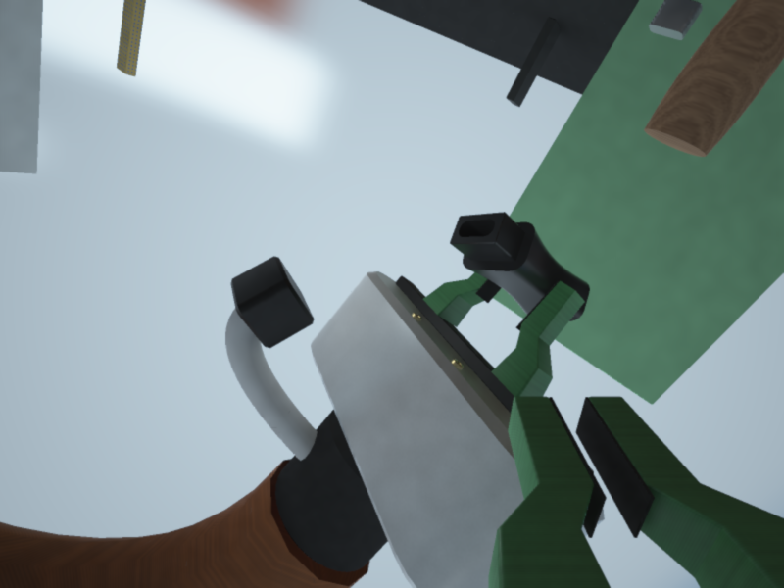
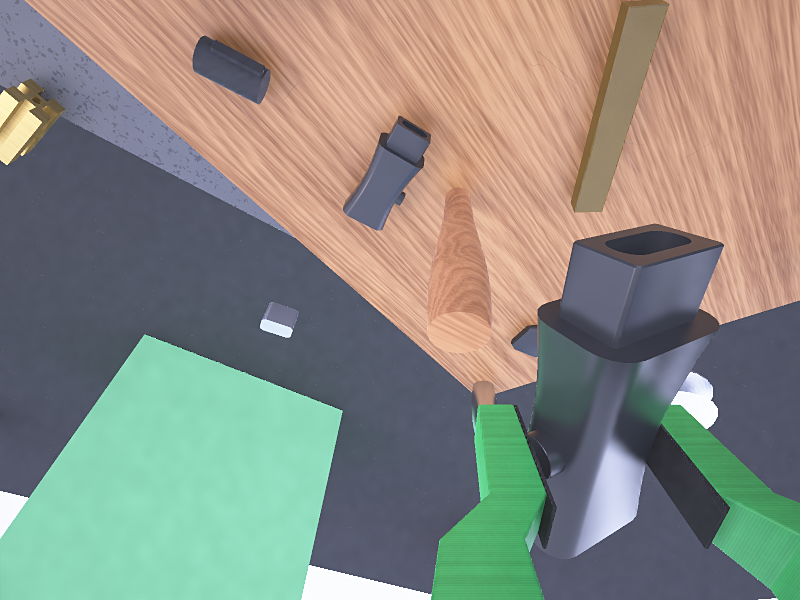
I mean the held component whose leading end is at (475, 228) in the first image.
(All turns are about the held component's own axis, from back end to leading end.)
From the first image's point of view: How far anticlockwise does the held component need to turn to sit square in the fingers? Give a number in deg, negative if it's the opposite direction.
-26
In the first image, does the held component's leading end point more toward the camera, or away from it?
Toward
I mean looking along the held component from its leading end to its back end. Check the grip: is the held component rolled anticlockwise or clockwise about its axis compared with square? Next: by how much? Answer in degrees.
Anticlockwise, 26°
